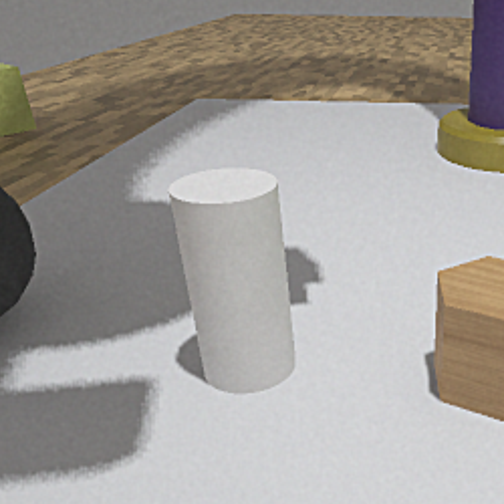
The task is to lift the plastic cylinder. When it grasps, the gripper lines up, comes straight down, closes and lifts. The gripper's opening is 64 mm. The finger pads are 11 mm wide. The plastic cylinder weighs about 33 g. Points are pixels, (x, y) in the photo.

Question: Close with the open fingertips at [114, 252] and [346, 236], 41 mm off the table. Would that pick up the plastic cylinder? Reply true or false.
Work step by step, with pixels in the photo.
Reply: Way in: clear.
The fingers overlap it by 18 mm from their tips.
Width at the pads: 27 mm
Once gripped, the pads press on it head-on.
Weight: about 33 g
Center of mass: [238, 282], 2 mm horizontally from the middle of where it's gripped
The pads can hold that.
Answer: true
